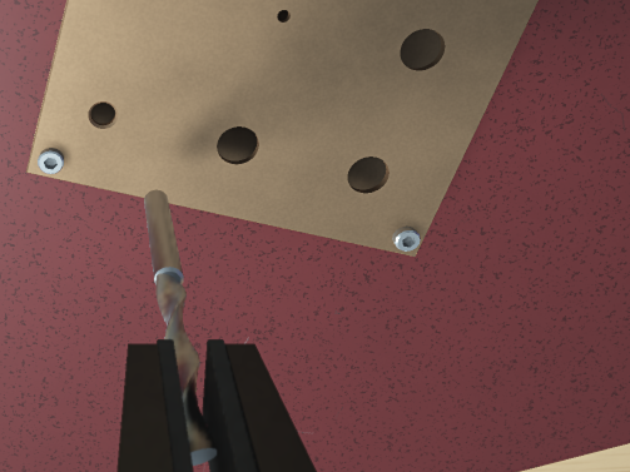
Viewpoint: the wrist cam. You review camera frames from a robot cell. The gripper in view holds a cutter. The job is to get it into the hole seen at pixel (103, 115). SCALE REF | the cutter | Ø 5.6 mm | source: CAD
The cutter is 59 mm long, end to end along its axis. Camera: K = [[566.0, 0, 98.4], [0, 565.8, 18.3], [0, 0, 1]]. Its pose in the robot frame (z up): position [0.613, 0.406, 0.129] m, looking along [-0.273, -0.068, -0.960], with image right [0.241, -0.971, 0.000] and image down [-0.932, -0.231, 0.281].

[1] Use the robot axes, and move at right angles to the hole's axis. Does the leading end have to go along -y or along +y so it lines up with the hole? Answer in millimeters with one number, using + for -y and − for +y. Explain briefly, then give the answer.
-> Move right ≈ -10.6 mm, along [0.34, -0.94, 0.00]
Move to the far side ≈ -16.2 mm, along [-0.94, -0.34, 0.00]
y: -10.6 × -0.94 + -16.2 × -0.34 = 15.5 mm
Final answer: -15.5
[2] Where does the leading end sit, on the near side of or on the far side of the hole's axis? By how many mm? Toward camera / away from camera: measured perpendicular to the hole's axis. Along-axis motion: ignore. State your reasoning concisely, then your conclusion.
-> Leading end at (155, 198), hole at (103, 115)
Gap along the axis ≈ 13.1 mm
Pushed straight in, it lands at (150, 168)
Its miss has a component of 57.7 px to the far side
Scale that way ≈ 3.56 px/mm
Offset = 57.7 / 3.56 = 16.2 mm
Final answer: 16.2 mm to the far side
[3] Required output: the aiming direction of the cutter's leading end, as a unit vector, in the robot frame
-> [0.00, 0.00, -1.00]
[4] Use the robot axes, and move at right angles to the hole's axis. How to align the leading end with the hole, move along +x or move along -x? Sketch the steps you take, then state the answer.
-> Move right ≈ -10.6 mm, along [0.34, -0.94, 0.00]
Move to the far side ≈ -16.2 mm, along [-0.94, -0.34, 0.00]
x: -10.6 × 0.34 + -16.2 × -0.94 = 11.6 mm
Final answer: +x
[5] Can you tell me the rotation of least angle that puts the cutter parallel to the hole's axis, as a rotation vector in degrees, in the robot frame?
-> [0, 0, 0]
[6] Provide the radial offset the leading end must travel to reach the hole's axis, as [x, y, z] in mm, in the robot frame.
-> [11.7, 15.5, 0.0]
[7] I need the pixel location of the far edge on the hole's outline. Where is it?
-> (104, 126)
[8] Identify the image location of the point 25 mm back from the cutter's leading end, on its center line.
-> (168, 275)
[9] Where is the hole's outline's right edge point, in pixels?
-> (115, 114)
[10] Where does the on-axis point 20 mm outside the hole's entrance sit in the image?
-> (103, 156)
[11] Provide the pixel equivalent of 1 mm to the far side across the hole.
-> 3.7
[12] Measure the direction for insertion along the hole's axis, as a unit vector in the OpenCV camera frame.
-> [0.00, -0.28, 0.96]
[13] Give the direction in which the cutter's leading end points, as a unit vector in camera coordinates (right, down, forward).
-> [0.00, -0.28, 0.96]
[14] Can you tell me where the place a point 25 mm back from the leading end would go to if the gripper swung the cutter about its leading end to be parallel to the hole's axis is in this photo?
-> (168, 275)
